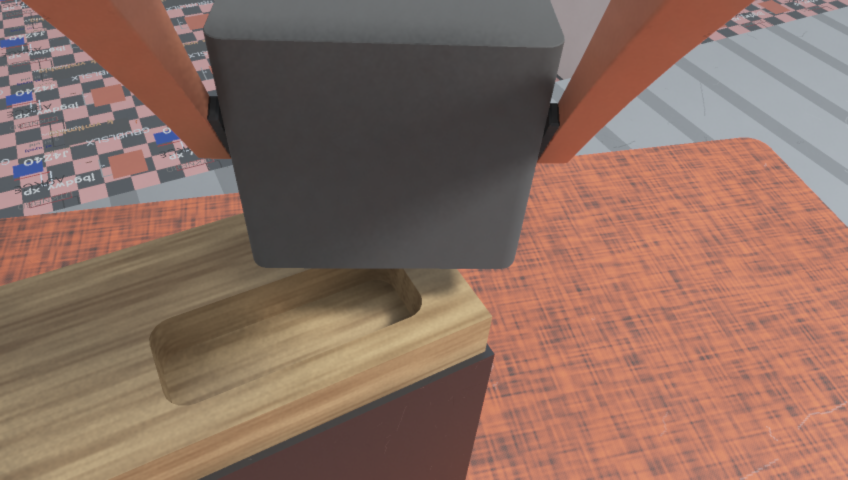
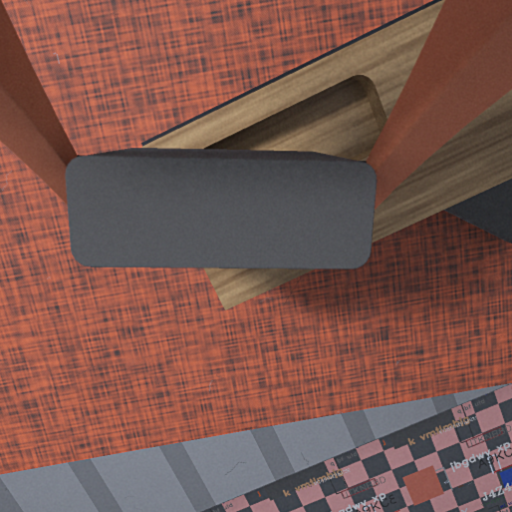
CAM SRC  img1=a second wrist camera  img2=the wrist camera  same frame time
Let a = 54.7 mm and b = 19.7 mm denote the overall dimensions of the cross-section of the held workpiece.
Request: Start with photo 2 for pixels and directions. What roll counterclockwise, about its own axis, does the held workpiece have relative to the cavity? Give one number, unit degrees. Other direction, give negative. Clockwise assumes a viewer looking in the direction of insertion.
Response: -26

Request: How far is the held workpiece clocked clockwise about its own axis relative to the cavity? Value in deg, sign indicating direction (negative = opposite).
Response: +26

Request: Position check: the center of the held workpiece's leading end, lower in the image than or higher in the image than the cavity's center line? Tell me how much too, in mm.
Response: 9.4 mm lower
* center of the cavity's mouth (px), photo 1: (291, 317)
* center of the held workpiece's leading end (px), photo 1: (385, 234)
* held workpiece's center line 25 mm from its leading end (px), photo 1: (386, 142)
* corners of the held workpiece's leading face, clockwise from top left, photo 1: (264, 202), (504, 205), (516, 269), (251, 268)
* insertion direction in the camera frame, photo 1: [-0.05, 0.69, 0.72]
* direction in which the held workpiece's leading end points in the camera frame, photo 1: [-0.05, 0.69, 0.72]
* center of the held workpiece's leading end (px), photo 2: (223, 186)
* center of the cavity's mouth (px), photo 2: (293, 148)
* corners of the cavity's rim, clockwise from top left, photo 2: (189, 154), (368, 68), (396, 143), (223, 224)
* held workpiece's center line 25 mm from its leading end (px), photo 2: (223, 197)
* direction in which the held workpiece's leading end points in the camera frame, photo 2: [-0.06, -0.26, 0.96]
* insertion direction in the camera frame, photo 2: [-0.06, -0.26, 0.96]
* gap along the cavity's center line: 16.6 mm
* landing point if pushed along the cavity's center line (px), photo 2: (223, 181)
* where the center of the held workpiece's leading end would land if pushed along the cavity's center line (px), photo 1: (385, 283)

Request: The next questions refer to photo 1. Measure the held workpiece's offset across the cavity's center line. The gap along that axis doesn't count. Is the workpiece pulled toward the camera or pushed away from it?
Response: pushed

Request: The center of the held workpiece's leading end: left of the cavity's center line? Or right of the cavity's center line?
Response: right

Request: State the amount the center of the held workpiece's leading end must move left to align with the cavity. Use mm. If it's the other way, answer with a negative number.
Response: +22.0
